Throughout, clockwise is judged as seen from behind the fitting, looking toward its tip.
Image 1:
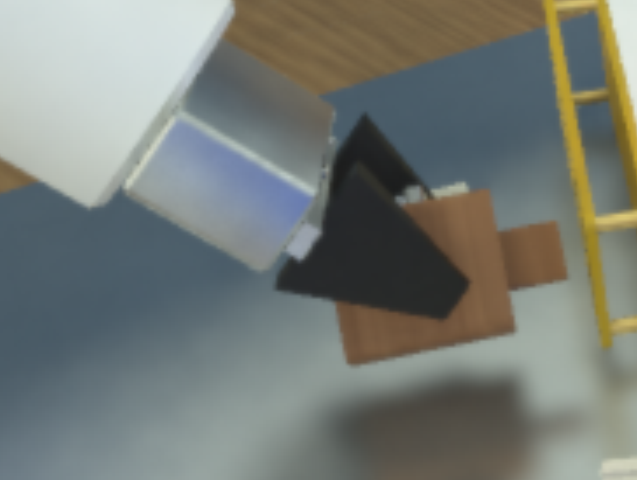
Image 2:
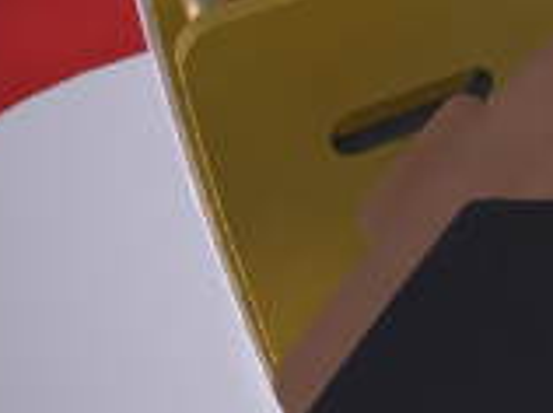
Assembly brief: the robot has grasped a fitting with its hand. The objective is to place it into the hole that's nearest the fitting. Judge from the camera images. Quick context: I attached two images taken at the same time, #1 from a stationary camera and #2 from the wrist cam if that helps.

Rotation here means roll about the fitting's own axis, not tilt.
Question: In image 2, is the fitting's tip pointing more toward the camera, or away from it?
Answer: Away

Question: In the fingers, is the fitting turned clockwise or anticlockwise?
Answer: Anticlockwise
